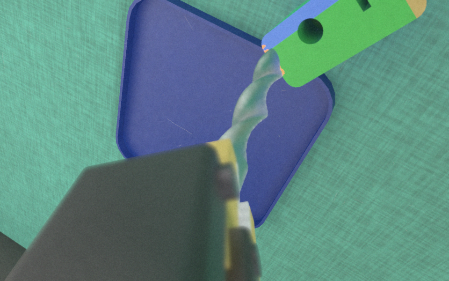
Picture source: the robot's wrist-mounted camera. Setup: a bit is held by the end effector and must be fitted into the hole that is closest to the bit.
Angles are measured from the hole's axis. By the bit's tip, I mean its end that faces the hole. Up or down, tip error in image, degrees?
Up 3°
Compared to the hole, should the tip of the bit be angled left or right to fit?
Right.
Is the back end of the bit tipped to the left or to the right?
right
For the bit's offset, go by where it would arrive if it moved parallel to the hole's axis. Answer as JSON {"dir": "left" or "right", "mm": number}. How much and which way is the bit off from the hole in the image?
{"dir": "left", "mm": 4.8}
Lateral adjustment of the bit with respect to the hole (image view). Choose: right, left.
Right
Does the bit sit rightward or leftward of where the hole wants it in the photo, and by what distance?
Leftward, 4.8 mm
